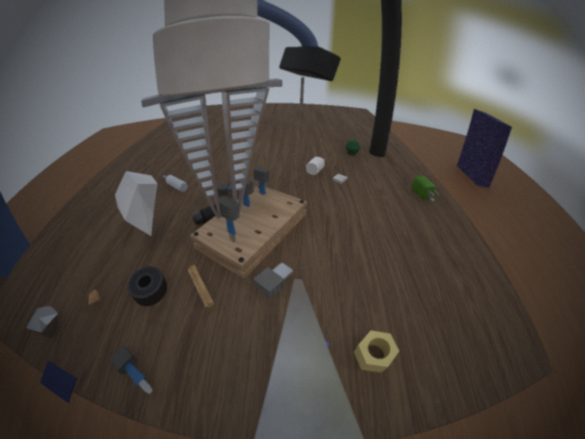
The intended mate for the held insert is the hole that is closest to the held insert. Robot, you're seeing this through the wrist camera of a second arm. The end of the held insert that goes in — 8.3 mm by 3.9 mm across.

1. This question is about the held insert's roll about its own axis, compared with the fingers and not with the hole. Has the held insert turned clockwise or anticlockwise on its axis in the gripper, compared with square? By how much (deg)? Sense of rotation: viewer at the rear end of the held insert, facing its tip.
Hard to tell from this view: somewhere between 21.0° anticlockwise and 65.0° anticlockwise. A closer look or another angle would help.
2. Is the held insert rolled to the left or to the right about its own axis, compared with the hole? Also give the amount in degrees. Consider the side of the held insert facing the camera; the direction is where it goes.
Unclear from this view: somewhere between 14.0° left and 29.0° right. I'd look again from closer, or from another side.
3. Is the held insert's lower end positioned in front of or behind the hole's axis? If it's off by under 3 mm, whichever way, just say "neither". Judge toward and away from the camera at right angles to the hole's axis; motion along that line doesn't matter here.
Behind
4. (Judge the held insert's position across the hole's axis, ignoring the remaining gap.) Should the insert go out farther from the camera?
No
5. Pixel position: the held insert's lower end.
(233, 242)
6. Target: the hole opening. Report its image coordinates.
(238, 249)
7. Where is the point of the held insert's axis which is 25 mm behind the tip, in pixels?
(230, 223)
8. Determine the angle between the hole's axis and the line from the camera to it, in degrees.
45.4°
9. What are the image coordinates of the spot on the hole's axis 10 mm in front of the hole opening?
(237, 242)
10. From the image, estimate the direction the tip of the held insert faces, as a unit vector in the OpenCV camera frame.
[-0.04, 0.77, 0.63]
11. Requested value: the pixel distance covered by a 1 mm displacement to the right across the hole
0.9
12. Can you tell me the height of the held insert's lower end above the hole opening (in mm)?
8.2 mm
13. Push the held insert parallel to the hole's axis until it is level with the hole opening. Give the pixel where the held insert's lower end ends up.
(234, 247)
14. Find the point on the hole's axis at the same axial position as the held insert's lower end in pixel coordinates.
(237, 244)
